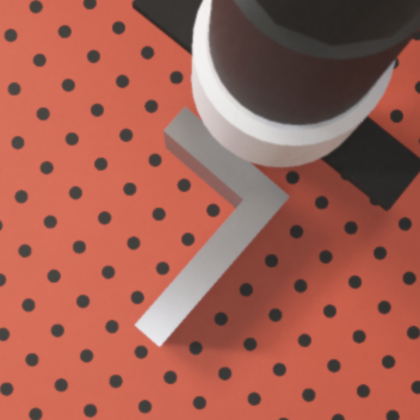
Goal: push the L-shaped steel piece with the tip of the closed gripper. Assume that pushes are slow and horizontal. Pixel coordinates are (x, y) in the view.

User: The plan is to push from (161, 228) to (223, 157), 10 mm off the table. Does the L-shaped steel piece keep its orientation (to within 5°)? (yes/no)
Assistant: no
